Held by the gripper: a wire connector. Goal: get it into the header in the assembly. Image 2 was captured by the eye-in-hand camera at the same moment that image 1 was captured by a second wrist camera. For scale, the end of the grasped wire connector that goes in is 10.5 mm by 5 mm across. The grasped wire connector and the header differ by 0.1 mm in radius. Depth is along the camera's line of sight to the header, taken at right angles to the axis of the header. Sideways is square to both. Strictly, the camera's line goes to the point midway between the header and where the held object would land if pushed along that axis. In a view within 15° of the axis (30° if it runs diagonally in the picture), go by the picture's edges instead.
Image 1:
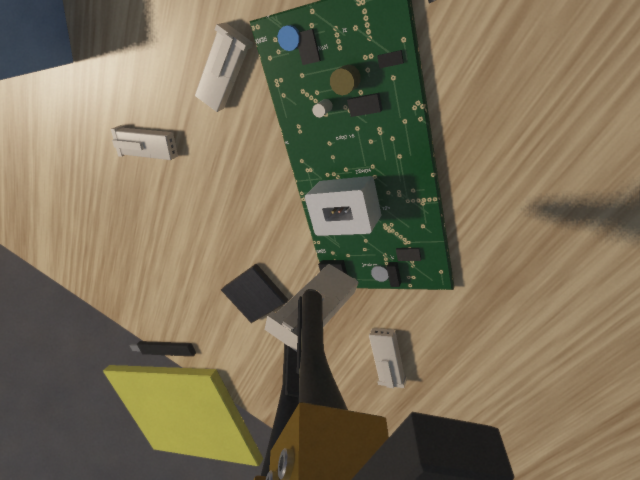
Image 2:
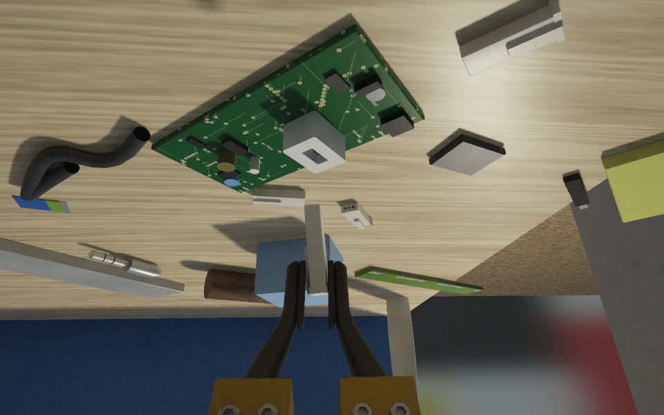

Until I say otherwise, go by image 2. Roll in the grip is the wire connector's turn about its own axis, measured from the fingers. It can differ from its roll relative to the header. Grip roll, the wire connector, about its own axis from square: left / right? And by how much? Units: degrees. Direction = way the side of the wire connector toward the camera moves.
left, 6°
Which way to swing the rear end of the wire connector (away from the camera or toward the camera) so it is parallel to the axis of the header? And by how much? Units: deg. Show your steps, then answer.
If it were straight, the wire connector would be seen about 65° from end-on
It's seen about 74° from end-on
Its rear end leans 74 - 65 = 9° away from the camera, so its tip points toward the camera
=> toward, 9°
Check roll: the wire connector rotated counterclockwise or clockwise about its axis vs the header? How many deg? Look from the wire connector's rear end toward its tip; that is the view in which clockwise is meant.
clockwise, 30°
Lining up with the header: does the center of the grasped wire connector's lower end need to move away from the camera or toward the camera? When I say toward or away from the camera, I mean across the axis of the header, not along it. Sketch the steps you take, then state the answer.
Image 2: tip at (313, 208), header at (315, 156)
Image 1: tip at (341, 277), header at (337, 214)
Let g be the gap along the axis, d the offset away from image 2's camera, and s the offset to the right in image 2
s ≈ -0.7 mm
In image 2 it looks 17.2 mm out along the axis: 0.84 g + 0.54 d = 17.2
In image 1 it looks 12.6 mm across the axis (right is positive): -0.98 d + 0.19 s = 12.6
Solving: g = 28.8 mm, d = -13.0 mm
=> away
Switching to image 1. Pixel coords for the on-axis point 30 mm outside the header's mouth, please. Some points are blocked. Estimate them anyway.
(301, 259)
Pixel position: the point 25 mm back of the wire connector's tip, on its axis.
(291, 328)
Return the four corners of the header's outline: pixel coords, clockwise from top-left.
(321, 208), (350, 206), (353, 220), (325, 221)
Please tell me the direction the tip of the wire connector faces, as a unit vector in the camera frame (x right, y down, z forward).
[0.53, -0.45, 0.71]
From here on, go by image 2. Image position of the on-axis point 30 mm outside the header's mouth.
(315, 226)
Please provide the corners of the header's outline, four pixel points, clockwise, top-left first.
(301, 152), (312, 148), (328, 160), (317, 164)
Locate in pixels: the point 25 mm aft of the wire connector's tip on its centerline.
(319, 284)
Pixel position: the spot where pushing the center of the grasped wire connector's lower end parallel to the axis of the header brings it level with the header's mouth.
(313, 137)
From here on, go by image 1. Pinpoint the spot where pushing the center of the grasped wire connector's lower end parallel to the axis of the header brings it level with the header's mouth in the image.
(371, 231)
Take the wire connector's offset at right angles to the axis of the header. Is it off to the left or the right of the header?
right
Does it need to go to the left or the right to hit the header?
left
